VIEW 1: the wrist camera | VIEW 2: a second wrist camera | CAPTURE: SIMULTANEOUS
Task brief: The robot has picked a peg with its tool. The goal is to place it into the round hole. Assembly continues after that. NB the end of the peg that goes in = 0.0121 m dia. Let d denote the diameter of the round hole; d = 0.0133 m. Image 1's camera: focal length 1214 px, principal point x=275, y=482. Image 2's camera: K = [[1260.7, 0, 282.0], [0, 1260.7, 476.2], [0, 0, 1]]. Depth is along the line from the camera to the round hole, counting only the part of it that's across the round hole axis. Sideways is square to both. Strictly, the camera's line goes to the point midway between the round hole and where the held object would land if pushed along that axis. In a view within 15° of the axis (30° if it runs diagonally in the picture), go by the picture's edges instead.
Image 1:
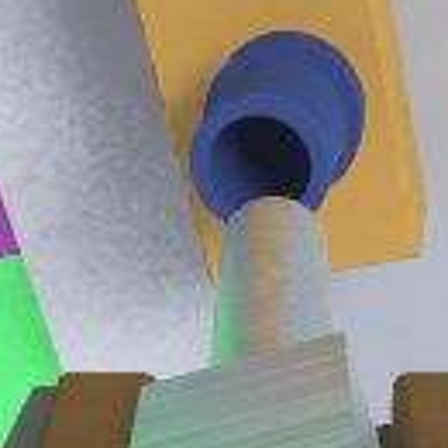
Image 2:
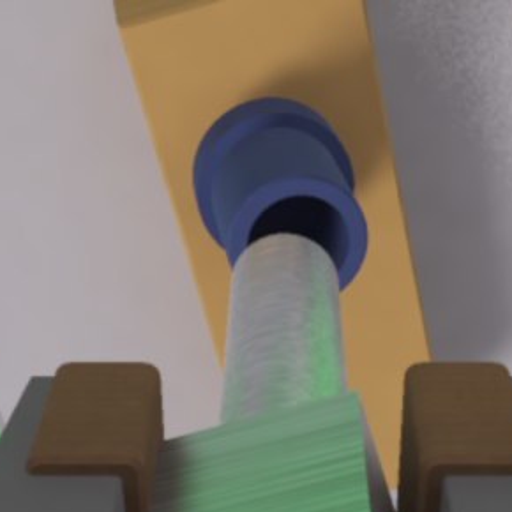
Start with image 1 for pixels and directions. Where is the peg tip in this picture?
x=273, y=247
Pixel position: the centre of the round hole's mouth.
x=259, y=167
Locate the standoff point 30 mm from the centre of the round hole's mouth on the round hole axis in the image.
x=213, y=256
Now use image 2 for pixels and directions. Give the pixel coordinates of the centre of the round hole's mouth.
x=298, y=245
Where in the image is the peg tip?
x=284, y=284
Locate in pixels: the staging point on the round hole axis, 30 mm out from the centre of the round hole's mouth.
x=343, y=354
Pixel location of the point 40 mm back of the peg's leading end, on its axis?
x=285, y=476
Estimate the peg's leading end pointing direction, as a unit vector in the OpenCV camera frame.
[0.00, -0.54, 0.84]
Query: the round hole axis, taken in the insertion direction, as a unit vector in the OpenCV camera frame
[-0.15, -0.54, 0.83]
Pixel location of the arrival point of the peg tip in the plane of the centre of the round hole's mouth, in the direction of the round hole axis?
x=261, y=223
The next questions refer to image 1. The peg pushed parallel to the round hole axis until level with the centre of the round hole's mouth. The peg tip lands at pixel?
x=295, y=194
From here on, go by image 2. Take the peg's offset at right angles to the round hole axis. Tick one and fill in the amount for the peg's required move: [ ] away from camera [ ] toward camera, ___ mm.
Away from camera, 4.6 mm
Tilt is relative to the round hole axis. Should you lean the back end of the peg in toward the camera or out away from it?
away
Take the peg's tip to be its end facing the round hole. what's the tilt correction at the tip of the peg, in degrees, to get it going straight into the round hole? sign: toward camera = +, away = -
+3°
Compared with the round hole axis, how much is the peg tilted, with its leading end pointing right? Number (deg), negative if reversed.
+8
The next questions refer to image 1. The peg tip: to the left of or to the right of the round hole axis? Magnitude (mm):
Right, 5.6 mm
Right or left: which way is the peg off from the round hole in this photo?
It's off to the right.
